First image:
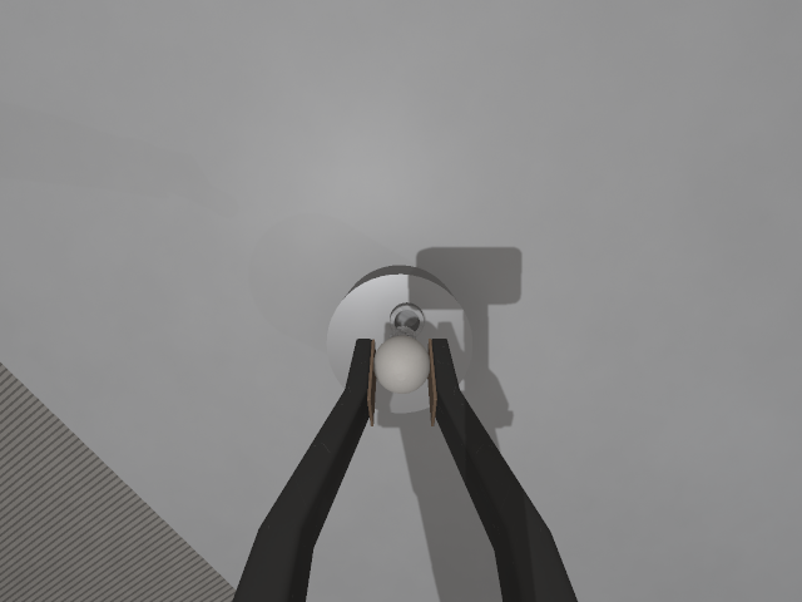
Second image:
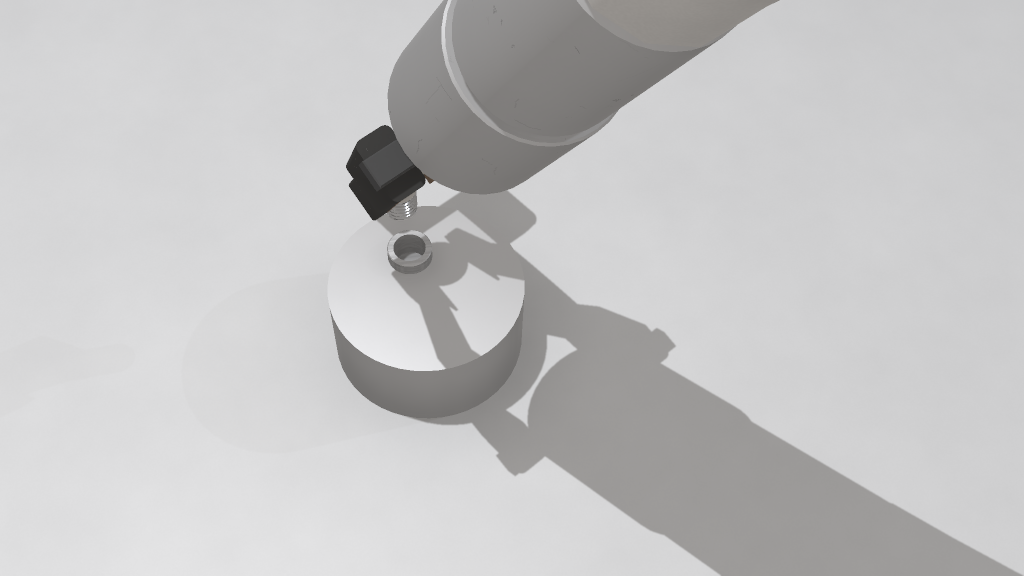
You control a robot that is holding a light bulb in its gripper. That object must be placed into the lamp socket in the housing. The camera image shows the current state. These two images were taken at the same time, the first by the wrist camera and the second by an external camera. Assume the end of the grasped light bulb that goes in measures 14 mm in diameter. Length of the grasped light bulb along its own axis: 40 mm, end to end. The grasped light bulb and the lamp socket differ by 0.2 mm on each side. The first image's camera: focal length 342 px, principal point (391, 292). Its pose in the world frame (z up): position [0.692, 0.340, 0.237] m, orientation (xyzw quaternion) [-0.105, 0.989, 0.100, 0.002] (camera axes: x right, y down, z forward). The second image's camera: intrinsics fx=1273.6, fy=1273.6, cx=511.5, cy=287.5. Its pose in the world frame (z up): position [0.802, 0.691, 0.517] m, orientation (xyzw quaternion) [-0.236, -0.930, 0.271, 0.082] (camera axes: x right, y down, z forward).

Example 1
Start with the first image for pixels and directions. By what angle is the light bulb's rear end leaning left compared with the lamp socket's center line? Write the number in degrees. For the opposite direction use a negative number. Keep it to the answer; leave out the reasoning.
1

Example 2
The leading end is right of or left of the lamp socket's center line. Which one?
Left

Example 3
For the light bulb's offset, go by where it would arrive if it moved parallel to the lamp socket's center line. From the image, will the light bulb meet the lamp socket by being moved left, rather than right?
No
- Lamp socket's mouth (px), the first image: (406, 322)
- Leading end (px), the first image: (403, 339)
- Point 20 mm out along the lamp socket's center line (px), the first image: (407, 333)
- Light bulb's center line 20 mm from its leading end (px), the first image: (402, 355)
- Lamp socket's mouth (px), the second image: (409, 247)
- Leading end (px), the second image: (401, 208)
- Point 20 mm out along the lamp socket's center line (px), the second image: (407, 221)
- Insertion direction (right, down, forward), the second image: [-0.02, 0.54, 0.84]
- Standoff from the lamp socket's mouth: 3.07 cm
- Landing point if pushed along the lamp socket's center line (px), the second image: (404, 250)
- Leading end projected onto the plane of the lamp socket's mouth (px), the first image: (402, 321)
